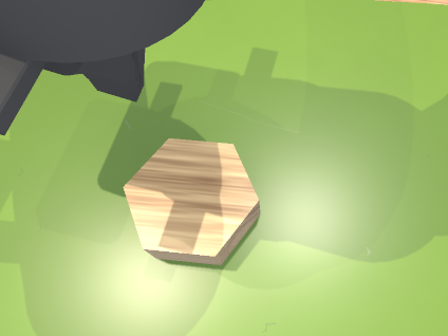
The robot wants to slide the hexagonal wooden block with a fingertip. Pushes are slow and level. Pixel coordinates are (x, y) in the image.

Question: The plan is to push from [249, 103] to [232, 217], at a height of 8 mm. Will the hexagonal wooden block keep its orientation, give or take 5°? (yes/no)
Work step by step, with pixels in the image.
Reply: In the image, it goes mostly down.
The center of mass is at [194, 201].
The push's line passes right of the center of mass.
Pushing down, right of the center of mass, turns it clockwise.
Answer: no
